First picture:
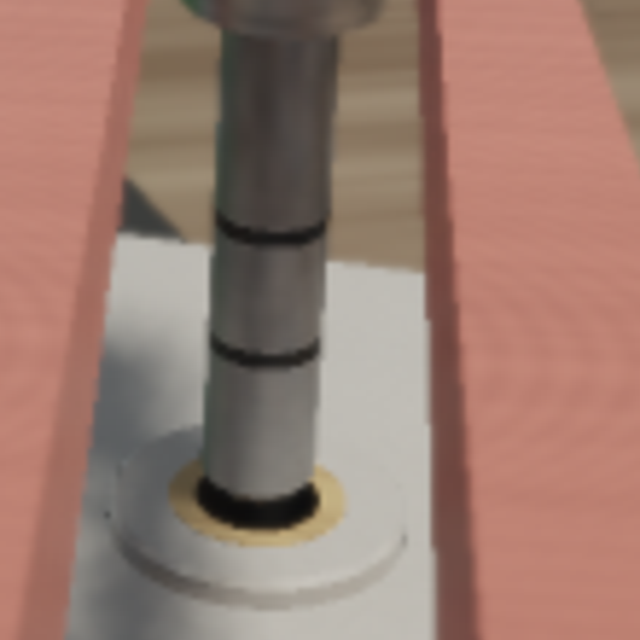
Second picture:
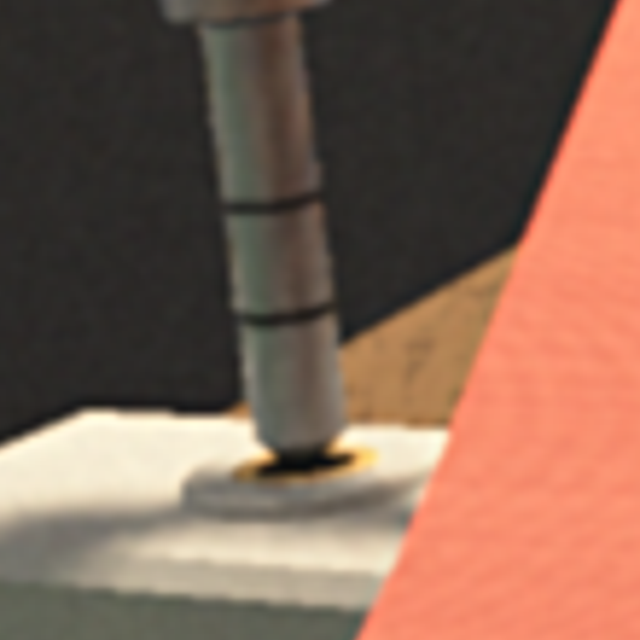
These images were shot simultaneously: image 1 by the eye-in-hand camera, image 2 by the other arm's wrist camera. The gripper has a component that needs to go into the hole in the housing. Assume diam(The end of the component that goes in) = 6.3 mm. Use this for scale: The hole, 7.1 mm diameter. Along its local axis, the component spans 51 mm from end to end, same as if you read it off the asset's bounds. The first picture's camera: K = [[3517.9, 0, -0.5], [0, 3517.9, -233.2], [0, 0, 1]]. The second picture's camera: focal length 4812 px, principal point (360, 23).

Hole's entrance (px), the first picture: (257, 497)
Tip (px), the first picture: (257, 479)
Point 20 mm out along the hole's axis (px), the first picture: (273, 180)
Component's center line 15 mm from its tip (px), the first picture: (269, 243)
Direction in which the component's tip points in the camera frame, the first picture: [-0.02, 0.93, 0.36]
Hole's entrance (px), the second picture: (305, 464)
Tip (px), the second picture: (303, 447)
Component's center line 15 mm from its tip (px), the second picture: (275, 227)
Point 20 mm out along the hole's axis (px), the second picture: (268, 170)
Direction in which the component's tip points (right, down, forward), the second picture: [0.12, 0.98, 0.15]
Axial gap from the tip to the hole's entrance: 1.2 mm
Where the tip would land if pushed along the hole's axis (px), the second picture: (305, 464)
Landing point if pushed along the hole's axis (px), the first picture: (256, 497)
